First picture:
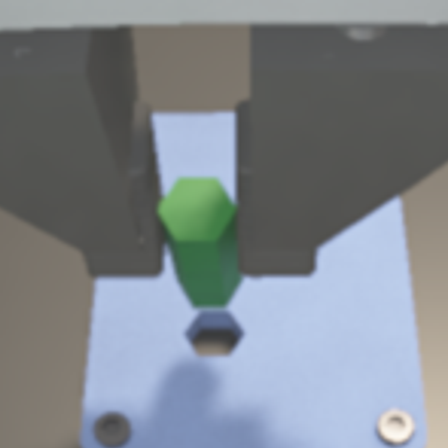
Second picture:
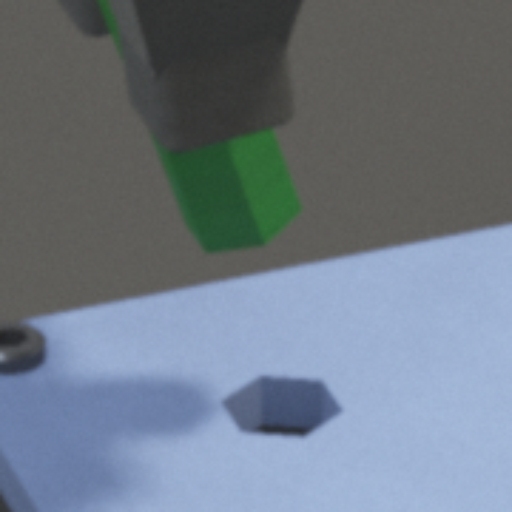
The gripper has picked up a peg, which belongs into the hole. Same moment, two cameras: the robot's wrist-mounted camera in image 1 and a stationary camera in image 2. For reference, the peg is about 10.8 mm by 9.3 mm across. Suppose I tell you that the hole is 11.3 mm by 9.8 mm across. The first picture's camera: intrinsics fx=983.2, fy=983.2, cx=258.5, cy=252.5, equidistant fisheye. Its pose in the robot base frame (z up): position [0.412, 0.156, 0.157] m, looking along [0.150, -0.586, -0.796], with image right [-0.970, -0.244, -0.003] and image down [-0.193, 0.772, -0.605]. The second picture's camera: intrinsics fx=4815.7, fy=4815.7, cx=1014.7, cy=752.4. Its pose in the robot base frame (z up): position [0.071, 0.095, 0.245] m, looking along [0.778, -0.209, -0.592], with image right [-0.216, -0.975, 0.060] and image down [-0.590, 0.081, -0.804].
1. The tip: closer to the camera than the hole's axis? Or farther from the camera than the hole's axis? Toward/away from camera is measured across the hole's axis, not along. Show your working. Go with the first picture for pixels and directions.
The first picture: tip at (209, 281), hole at (214, 333)
The second picture: tip at (244, 217), hole at (282, 406)
Let g be the gap along the axis, d the offset away from the first picture's camera, and s the offset to the right in the first picture
s ≈ -0.1 mm
In the first picture it looks 8.5 mm out along the axis: 0.54 g + 0.84 d = 8.5
In the second picture it looks 16.5 mm out along the axis: 0.84 g + 0.22 d - 0.49 s = 16.5
Solving: g = 20.4 mm, d = -3.0 mm
Answer: Closer
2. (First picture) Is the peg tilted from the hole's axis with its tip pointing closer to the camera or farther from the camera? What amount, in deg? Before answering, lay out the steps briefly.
If it were straight, the peg would be seen about 36° from end-on
It's seen about 20° from end-on
Its rear end leans 36 - 20 = 16° closer to the camera, so its tip points farther from the camera
Answer: Farther, 16°
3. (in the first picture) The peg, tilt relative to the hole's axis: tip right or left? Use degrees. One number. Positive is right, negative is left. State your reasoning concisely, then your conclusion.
Tip at (209, 281)
20 mm back along its center line: (201, 234)
If it were straight, that would be at (204, 201)
The difference has a component of 4.8 px left
At about 6.96 px/mm, that's 4.8 / 6.96 = 0.7 mm
Its rear end leans asin(0.7 / 20) = 2° that way, so its tip points right
Answer: +2
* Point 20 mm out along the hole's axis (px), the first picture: (209, 267)
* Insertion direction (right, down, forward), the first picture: [0.00, 0.61, 0.80]
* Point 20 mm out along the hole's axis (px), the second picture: (275, 213)
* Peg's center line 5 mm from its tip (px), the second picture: (227, 172)
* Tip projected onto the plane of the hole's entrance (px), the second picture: (252, 413)
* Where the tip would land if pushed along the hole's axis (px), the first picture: (214, 347)
